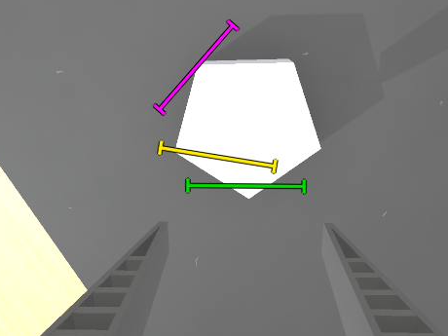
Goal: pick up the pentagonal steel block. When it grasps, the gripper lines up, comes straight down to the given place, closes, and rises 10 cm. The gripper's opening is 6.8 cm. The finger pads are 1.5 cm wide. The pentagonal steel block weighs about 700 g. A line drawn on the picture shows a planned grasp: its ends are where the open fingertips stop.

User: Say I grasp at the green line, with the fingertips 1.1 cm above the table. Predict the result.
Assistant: It slips out as the fingers close.
